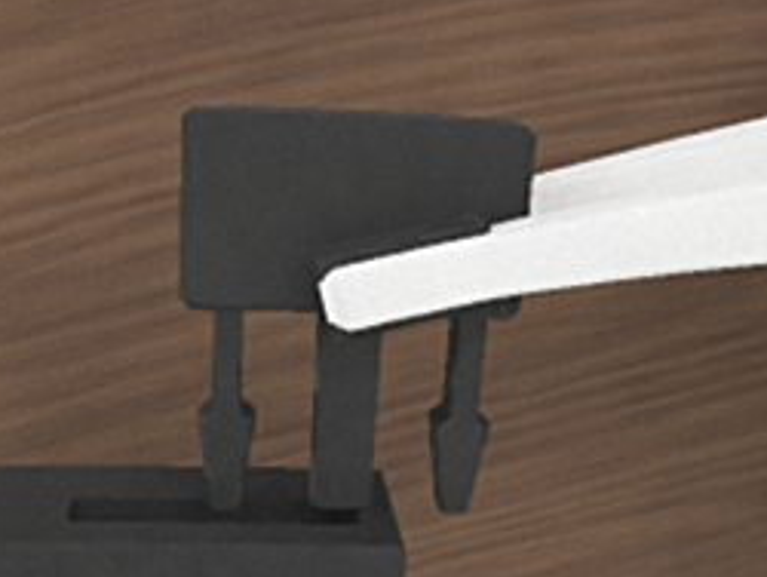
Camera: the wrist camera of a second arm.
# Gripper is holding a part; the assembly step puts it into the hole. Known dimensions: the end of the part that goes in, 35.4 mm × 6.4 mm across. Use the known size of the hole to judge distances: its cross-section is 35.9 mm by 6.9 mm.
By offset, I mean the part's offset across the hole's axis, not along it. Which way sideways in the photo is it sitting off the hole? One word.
right
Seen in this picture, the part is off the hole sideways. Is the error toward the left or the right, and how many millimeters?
Toward the right, 15.5 mm
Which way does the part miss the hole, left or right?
right
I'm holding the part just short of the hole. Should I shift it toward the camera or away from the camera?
I should shift it toward the camera.
